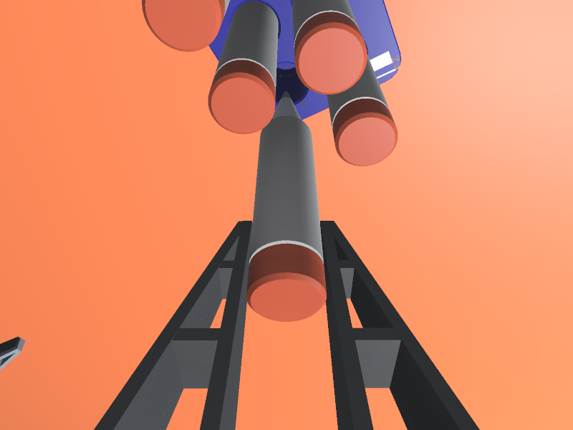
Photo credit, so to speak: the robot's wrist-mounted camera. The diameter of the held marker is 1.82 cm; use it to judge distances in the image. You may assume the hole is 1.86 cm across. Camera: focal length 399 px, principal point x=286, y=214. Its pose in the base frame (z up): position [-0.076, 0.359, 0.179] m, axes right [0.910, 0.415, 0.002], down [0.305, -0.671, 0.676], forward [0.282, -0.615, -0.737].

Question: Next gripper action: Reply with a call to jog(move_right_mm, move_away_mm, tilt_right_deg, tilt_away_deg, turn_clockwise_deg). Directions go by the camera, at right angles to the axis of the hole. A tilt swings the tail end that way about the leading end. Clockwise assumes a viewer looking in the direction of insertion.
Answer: jog(0.0, -0.2, 0, 0, 0)
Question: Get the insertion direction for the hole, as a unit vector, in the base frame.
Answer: [0.00, 0.00, -1.00]
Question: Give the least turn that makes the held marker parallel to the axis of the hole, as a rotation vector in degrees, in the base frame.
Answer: [0, 0, 0]
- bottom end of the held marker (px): x=285, y=93
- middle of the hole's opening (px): x=285, y=85
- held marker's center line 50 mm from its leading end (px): x=286, y=163
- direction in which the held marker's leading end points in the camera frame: [0.00, -0.68, 0.74]
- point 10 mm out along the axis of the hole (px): x=285, y=95
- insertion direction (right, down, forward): [0.00, -0.68, 0.74]
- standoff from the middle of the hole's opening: 7.6 mm
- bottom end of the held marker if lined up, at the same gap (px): x=285, y=93
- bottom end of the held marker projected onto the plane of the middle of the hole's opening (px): x=285, y=85
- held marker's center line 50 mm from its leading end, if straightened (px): x=286, y=163
